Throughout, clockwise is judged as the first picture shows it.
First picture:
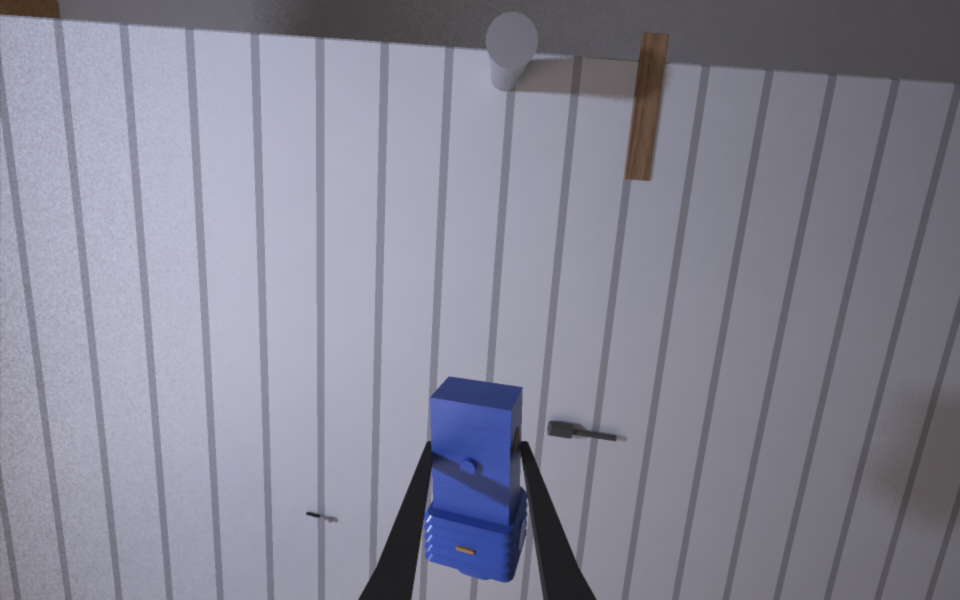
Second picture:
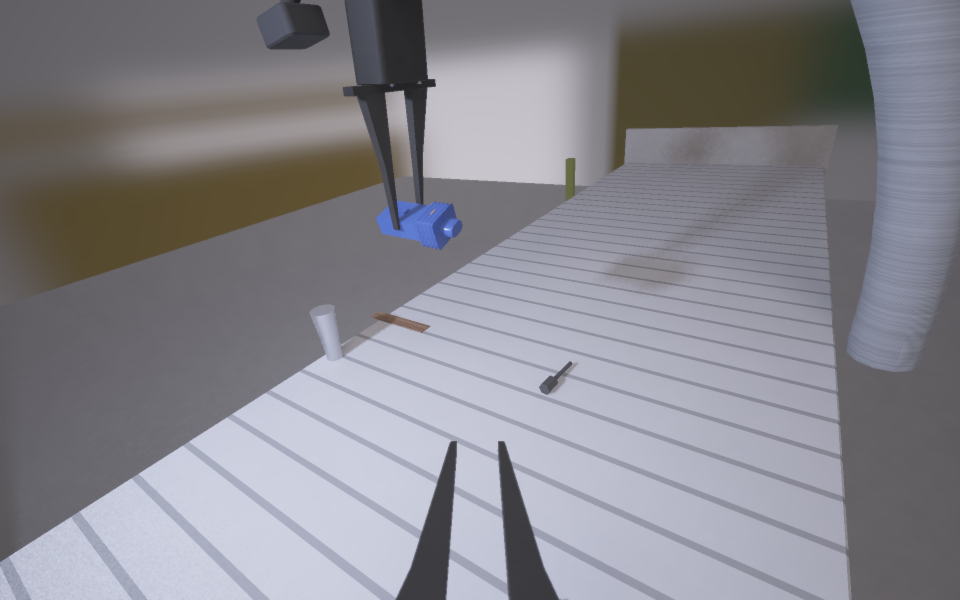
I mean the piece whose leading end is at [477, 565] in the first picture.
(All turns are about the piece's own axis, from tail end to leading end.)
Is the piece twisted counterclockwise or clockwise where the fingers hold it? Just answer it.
clockwise
